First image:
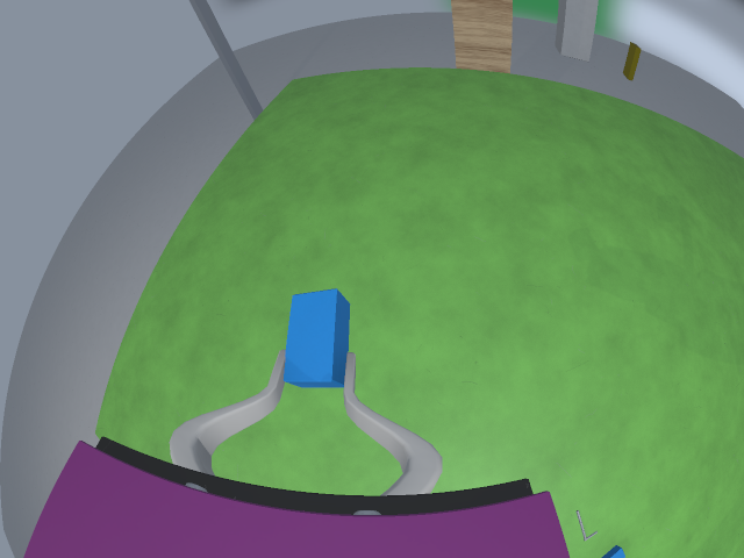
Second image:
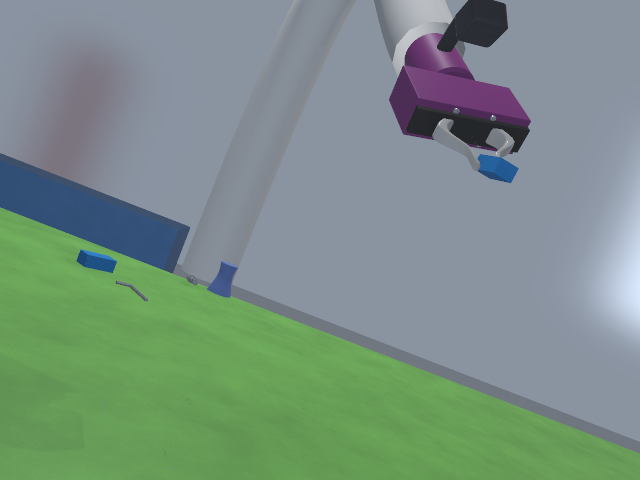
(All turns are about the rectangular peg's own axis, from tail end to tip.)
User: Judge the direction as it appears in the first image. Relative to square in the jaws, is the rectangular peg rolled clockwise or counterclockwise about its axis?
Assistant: Counterclockwise

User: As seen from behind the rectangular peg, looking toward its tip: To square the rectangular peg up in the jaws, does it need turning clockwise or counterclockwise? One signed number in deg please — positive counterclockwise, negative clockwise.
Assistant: -19

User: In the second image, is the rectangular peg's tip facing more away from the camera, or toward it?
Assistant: Toward

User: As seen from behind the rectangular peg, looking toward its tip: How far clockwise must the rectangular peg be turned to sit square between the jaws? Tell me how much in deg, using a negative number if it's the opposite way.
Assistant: 19

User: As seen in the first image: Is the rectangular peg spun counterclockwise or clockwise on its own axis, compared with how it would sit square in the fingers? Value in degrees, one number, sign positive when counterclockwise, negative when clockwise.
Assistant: 19
